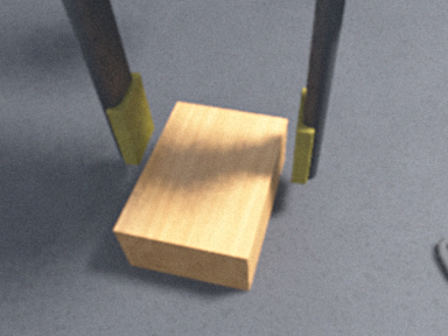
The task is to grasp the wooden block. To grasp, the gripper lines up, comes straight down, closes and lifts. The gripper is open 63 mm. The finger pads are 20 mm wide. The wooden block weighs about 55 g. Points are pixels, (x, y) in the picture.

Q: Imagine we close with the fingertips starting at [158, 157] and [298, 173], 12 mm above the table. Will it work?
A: Yes
